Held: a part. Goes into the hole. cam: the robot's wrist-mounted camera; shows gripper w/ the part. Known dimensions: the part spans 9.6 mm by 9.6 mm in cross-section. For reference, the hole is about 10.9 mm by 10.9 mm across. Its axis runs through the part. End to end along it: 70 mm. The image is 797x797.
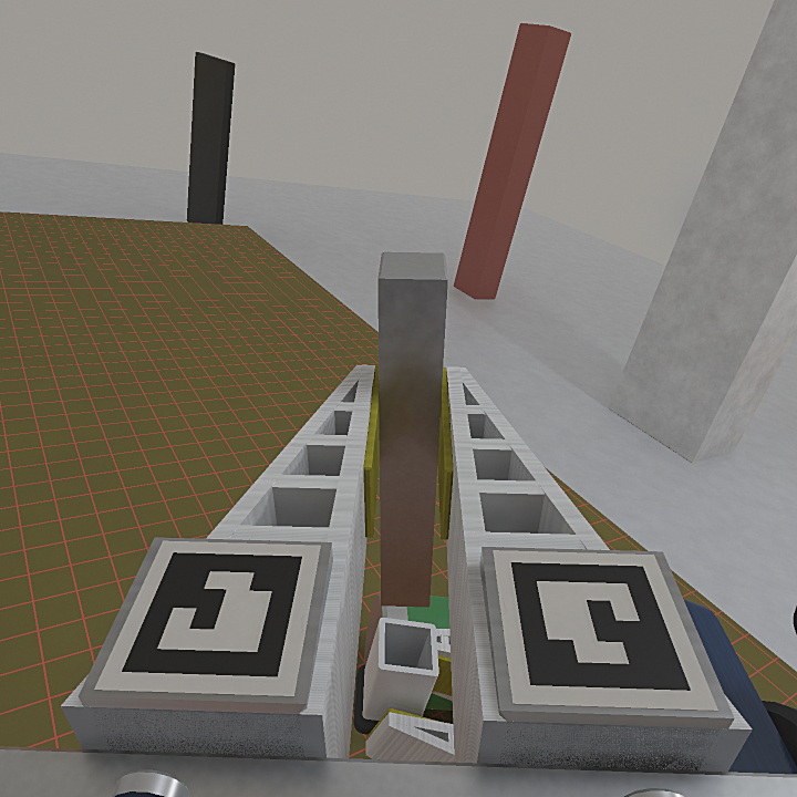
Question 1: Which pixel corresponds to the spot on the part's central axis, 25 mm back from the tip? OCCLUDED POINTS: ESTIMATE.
(407, 496)

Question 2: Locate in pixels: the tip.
(405, 588)

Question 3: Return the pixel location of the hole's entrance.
(408, 645)

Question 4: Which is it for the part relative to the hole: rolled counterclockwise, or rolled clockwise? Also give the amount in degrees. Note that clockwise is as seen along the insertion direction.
2 deg clockwise

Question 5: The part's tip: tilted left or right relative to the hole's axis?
right

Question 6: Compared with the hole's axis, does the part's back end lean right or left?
left

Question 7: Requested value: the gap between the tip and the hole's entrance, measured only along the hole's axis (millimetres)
22

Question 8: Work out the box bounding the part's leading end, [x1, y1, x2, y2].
[383, 570, 427, 606]

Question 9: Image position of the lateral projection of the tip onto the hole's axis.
(431, 578)

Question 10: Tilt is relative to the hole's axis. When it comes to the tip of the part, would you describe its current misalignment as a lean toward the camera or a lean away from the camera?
Away

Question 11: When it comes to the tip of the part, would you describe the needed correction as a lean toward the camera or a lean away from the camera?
Toward

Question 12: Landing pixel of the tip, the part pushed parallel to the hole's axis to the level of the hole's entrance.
(384, 656)

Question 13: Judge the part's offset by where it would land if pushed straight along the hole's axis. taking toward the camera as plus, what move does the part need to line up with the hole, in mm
-5 mm

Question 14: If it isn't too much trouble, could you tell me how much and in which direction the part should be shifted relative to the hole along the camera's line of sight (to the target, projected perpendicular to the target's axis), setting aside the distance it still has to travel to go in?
5 mm away from the camera

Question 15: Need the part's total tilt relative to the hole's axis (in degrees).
12

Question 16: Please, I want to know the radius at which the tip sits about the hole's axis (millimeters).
7
